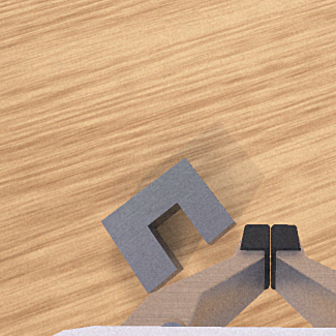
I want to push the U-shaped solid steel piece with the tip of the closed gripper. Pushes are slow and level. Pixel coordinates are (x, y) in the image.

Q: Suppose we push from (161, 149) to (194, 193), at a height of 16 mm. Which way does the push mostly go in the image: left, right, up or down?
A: down

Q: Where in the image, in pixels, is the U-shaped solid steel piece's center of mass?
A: (168, 219)

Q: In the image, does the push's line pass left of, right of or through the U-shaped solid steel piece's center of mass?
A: Right of it

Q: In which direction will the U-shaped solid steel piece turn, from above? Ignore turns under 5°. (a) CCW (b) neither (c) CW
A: c
